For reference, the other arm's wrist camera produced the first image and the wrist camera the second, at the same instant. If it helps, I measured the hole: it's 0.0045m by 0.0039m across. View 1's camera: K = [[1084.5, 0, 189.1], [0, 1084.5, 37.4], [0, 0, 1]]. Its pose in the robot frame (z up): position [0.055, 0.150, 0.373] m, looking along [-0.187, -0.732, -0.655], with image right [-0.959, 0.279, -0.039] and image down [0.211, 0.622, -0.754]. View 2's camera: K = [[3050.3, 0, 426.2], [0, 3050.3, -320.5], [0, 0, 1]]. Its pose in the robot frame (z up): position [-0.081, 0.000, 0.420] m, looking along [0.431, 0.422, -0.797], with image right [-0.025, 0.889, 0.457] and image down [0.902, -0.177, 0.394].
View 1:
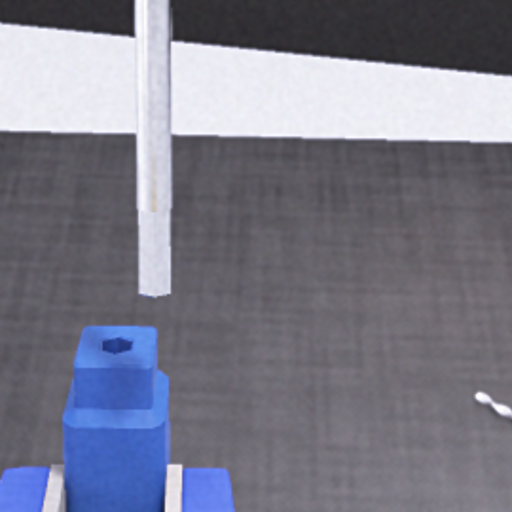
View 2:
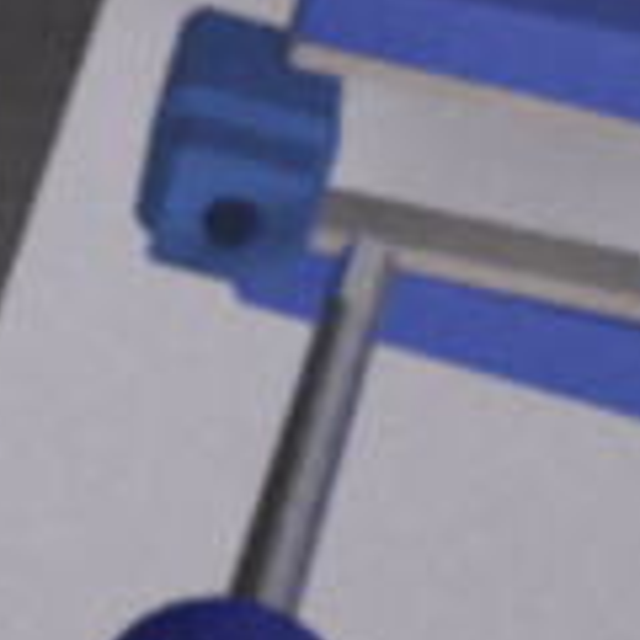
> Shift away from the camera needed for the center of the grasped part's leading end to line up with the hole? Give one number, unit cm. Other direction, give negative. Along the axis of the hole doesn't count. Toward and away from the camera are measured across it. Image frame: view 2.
0.37
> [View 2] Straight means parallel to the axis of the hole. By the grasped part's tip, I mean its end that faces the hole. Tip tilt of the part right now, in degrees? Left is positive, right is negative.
-6.9°
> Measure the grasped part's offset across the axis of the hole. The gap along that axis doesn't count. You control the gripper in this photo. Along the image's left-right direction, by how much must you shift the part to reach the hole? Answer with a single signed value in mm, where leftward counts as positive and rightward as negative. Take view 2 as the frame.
+9.6 mm
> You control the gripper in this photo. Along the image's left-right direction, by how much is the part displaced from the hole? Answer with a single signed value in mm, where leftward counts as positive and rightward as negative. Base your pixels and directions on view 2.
-9.6 mm
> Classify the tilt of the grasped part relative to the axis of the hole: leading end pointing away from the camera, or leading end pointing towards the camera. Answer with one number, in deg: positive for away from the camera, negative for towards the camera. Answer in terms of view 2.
1.0
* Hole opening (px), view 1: (116, 344)
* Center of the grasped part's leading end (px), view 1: (155, 292)
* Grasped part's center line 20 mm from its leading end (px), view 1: (153, 120)
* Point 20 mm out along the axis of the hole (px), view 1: (113, 192)
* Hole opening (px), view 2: (230, 223)
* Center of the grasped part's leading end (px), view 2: (368, 258)
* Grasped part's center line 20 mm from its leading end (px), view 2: (324, 400)
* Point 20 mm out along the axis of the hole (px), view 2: (213, 362)
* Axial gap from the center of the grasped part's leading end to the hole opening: 1.12 cm
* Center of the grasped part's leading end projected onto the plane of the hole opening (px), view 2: (370, 186)
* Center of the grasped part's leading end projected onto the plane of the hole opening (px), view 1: (156, 381)
